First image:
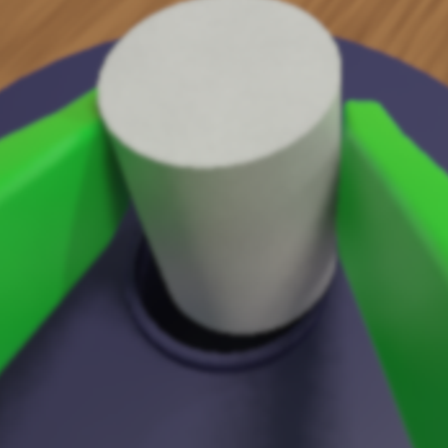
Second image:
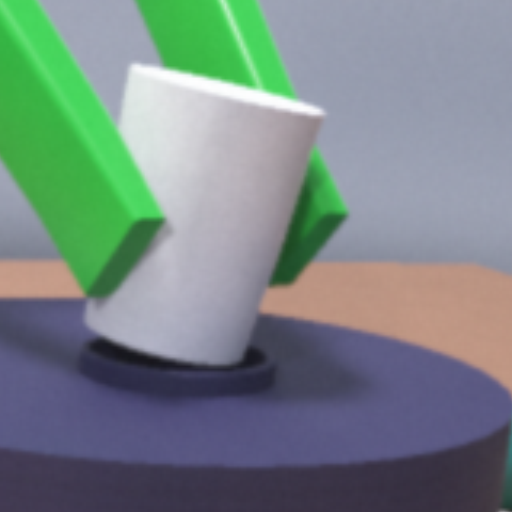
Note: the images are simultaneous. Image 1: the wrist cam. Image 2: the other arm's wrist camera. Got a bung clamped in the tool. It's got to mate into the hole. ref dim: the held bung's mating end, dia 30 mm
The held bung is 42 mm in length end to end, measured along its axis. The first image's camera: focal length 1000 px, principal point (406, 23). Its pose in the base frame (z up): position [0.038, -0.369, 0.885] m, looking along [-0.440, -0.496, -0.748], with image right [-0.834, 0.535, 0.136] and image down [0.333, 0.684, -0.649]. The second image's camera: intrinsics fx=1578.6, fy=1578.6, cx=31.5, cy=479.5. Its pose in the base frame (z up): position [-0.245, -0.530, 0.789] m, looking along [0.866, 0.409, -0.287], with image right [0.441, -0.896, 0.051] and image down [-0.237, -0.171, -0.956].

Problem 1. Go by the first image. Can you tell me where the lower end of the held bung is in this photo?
(251, 256)
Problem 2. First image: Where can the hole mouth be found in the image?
(230, 263)
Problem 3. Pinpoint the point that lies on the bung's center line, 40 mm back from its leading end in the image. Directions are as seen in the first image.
(222, 81)
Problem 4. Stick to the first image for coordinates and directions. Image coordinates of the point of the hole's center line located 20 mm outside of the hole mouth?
(230, 198)
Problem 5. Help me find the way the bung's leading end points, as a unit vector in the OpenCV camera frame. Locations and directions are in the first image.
[-0.01, 0.74, 0.67]
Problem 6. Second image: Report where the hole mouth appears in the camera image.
(177, 351)
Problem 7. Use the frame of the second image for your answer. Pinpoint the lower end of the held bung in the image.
(163, 338)
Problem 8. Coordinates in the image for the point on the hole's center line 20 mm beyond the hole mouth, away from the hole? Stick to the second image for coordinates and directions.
(187, 232)
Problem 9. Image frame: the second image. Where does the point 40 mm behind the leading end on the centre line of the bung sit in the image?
(224, 99)
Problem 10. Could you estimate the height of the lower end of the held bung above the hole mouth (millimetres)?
3 mm
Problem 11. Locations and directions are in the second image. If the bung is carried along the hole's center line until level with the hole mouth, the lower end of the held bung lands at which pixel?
(162, 352)
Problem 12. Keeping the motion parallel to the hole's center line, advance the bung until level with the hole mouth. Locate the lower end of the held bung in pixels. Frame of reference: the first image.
(251, 264)
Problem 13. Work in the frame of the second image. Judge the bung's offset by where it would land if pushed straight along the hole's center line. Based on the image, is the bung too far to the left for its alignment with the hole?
Yes
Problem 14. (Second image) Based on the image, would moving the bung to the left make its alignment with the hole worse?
Yes
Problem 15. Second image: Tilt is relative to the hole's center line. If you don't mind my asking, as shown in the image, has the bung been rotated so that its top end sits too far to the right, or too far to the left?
Its top end sits 10° too far to the right.
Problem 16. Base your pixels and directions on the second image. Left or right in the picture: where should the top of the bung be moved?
Left
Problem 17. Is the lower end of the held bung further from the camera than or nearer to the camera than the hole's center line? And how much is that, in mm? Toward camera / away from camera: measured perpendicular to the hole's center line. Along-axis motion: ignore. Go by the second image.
Nearer, 2 mm
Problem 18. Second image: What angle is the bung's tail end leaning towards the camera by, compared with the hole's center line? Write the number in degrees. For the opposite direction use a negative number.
1
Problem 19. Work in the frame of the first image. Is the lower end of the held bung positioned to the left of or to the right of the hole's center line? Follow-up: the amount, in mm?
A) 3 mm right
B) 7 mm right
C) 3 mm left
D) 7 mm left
A
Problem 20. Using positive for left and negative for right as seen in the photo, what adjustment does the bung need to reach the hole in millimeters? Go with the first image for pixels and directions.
+3 mm
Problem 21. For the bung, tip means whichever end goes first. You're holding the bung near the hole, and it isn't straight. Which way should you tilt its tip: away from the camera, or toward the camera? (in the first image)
away
